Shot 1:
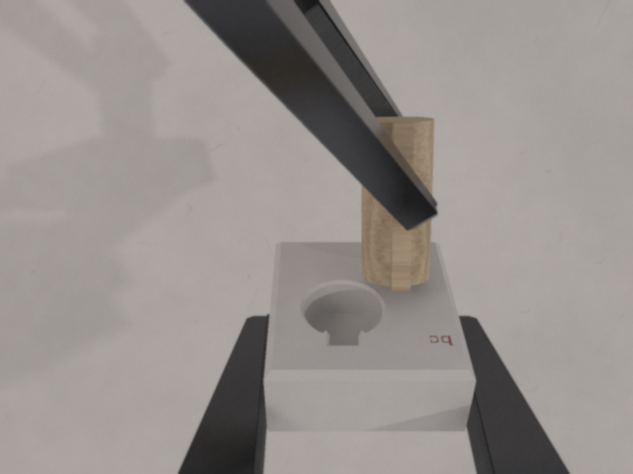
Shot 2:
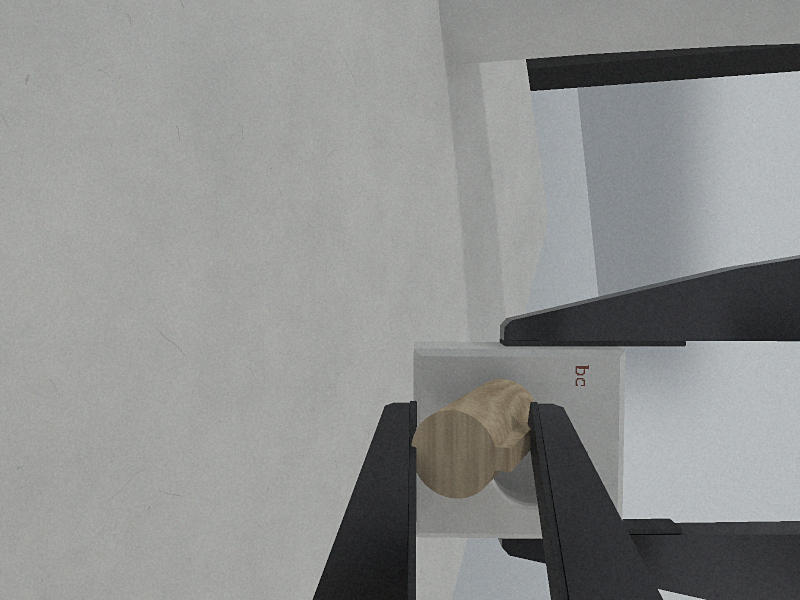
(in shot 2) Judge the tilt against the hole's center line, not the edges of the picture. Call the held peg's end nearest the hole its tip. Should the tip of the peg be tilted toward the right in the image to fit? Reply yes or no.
no
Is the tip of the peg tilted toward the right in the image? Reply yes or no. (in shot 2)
yes
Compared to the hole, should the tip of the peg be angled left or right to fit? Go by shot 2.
Left.
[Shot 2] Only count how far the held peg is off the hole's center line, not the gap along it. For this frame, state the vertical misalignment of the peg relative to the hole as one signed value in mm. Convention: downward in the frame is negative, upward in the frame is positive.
+11.3 mm
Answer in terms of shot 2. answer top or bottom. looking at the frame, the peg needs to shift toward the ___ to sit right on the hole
bottom
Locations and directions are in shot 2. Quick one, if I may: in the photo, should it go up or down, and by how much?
Down, 11.3 mm
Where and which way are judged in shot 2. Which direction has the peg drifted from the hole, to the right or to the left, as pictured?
It has drifted to the left.
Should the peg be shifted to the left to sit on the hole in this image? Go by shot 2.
No
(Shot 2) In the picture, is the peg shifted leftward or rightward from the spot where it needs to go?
It's shifted leftward.
